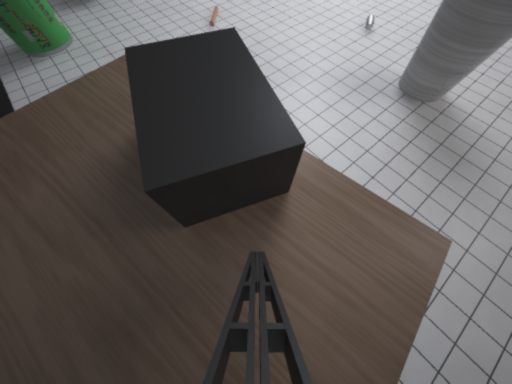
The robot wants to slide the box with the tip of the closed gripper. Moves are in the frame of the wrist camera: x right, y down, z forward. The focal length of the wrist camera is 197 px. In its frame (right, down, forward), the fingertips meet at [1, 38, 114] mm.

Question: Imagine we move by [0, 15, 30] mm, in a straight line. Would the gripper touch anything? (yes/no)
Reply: no

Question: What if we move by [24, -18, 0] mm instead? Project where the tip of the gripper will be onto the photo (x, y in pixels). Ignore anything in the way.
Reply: [298, 226]

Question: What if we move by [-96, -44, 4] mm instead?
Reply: [97, 181]
